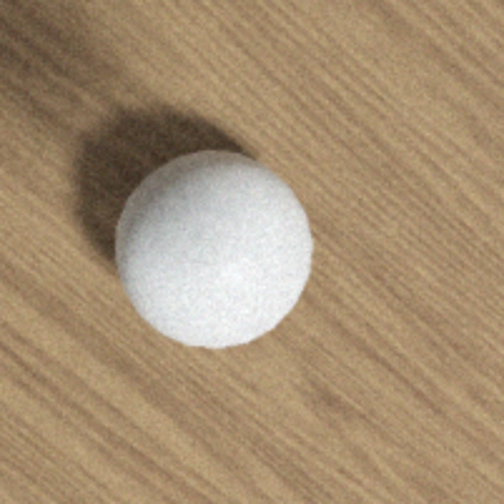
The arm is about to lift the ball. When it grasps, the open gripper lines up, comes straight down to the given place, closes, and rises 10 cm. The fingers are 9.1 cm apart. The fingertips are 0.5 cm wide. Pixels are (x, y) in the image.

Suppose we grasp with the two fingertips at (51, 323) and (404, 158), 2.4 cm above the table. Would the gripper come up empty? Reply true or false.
false
